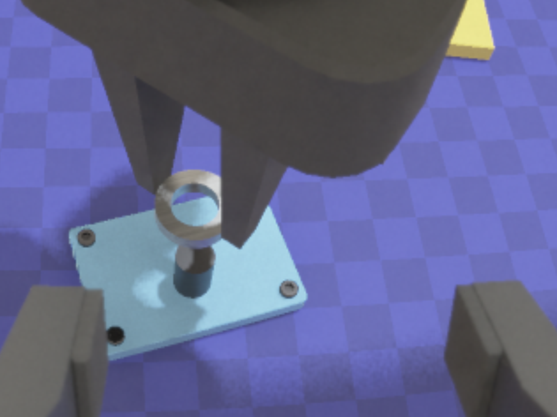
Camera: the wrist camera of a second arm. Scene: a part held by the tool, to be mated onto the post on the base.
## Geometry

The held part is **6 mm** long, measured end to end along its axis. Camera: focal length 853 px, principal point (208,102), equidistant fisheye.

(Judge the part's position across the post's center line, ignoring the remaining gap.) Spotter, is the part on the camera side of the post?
No

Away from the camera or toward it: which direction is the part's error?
Away from the camera.

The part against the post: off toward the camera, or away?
away

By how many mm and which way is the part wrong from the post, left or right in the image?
2.0 mm left

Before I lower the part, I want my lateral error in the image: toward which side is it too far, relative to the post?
The left.
